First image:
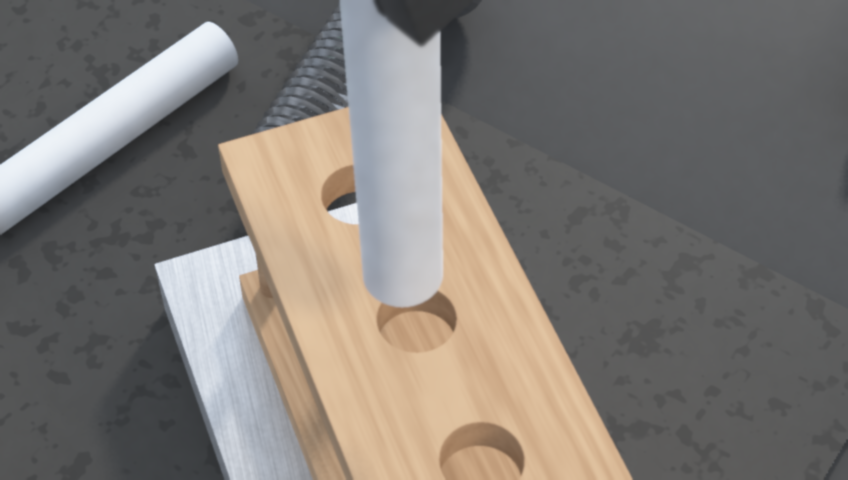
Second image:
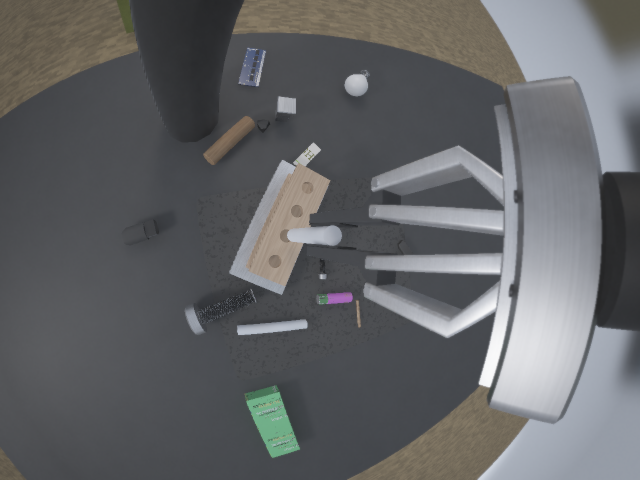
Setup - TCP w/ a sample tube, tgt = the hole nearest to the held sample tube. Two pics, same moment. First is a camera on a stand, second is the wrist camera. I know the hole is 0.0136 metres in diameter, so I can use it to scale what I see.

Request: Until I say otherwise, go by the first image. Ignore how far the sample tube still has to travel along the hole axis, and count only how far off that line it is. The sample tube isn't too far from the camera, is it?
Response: No, it isn't.
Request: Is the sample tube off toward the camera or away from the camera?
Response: toward the camera
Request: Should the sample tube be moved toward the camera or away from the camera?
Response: away from the camera
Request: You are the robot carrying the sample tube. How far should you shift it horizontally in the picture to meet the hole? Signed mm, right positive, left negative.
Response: +2.2 mm
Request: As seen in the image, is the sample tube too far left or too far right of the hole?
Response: Too far left
